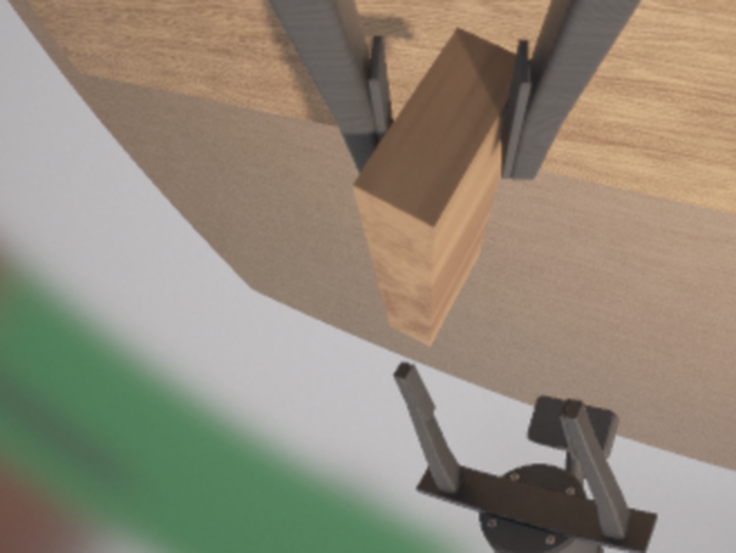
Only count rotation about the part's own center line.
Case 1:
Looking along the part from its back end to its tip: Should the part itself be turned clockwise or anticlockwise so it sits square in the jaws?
Anticlockwise
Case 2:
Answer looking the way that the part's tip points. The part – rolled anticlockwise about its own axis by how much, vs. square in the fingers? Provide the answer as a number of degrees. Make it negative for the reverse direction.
-27
